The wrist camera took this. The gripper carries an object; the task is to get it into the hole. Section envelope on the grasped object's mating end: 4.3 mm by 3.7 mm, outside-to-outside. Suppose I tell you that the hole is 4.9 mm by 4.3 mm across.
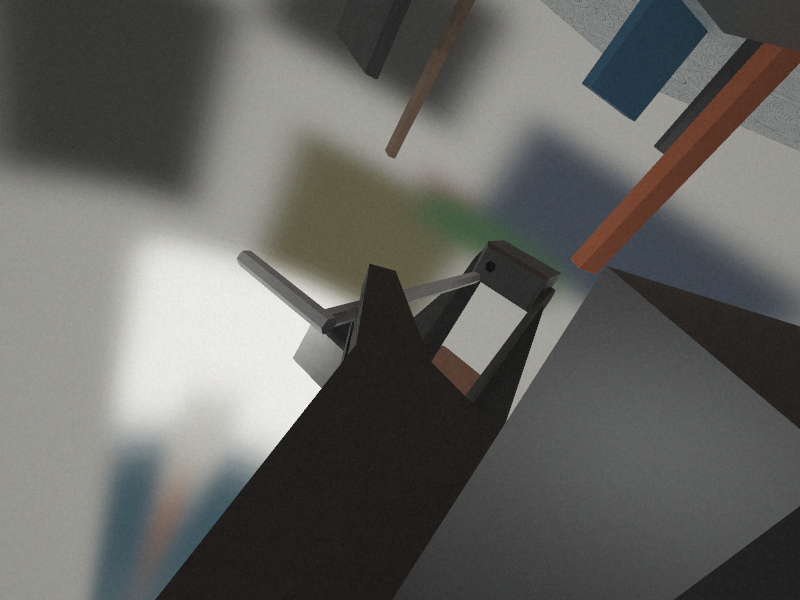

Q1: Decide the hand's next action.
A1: Twist the object 2° clockwise, as seen from its rear end. Shift the object 2.6 mm up in the image and 2.1 mm farther from the camera. Then guide it straight in.
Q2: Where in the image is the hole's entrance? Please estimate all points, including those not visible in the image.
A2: (490, 266)
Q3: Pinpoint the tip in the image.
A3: (475, 277)
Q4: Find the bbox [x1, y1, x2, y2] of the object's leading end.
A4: [470, 271, 480, 282]
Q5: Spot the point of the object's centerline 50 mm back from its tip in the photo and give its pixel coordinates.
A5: (398, 298)
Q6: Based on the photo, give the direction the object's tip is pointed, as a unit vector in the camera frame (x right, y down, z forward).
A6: [0.56, -0.16, 0.81]
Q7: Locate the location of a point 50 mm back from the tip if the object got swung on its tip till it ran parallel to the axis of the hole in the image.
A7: (399, 296)
